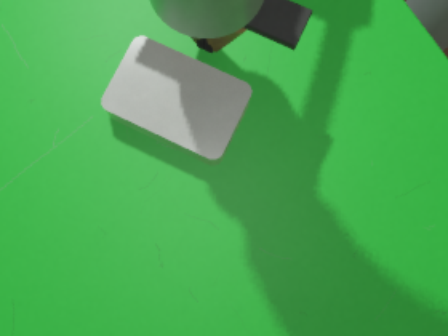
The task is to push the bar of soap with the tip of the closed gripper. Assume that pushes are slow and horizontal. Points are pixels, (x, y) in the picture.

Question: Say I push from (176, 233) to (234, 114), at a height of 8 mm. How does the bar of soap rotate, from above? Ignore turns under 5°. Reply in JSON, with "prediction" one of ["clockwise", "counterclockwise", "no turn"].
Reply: {"prediction": "counterclockwise"}
